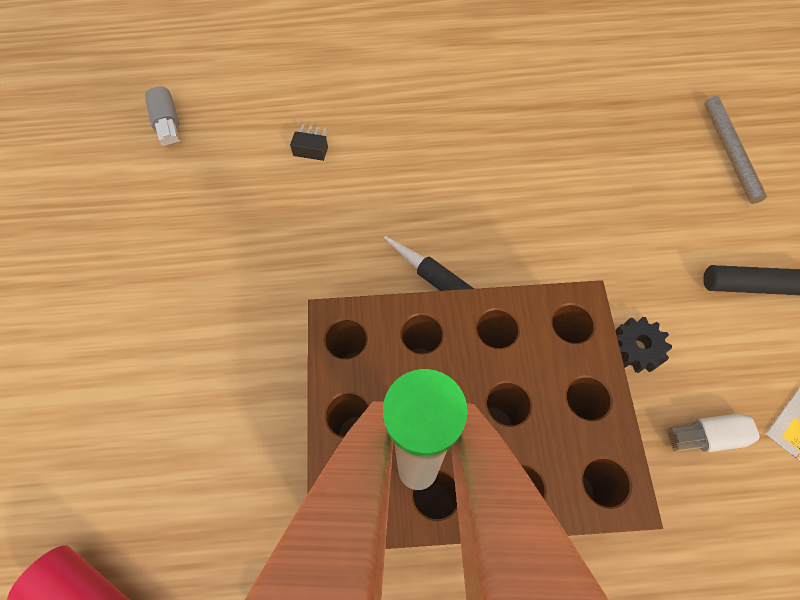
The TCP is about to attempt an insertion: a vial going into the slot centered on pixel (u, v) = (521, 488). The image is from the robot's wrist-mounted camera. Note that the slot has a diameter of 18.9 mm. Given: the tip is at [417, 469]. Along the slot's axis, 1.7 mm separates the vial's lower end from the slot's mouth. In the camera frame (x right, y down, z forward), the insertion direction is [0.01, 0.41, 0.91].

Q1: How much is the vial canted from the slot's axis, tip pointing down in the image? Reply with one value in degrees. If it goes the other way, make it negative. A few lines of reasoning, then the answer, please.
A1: Tip at [417, 469]
50 mm back along its center line: [420, 450]
If it were straight, that would be at [420, 450]
The difference has a component of 0.0 px up in the image
At about 3.11 px/mm, that's 0.0 / 3.11 = 0.0 mm
Its tail end leans asin(0.0 / 50) = 0° that way
Answer: 0
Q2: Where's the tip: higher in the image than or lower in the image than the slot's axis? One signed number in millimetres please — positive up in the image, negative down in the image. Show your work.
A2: Tip at [417, 469], slot at [521, 488]
Gap along the axis ≈ 1.7 mm
Pushed straight in, it lands at [417, 470]
Its miss has a component of 18.2 px up in the image
Scale that way ≈ 2.54 px/mm
Offset = 18.2 / 2.54 = 7.2 mm
Answer: 7.2
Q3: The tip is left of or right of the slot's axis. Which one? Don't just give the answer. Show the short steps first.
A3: Tip at [417, 469], slot at [521, 488]
Gap along the axis ≈ 1.7 mm
Pushed straight in, it lands at [417, 470]
Its miss has a component of 103.0 px left
Scale that way ≈ 2.43 px/mm
Offset = 103.0 / 2.43 = 42.4 mm
Answer: Left
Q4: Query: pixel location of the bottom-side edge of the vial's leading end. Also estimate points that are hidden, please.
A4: [418, 488]
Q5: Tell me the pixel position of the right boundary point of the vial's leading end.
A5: [435, 469]
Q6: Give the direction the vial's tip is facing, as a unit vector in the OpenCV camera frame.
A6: [0.01, 0.41, 0.91]
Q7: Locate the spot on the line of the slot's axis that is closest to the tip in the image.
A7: [522, 487]
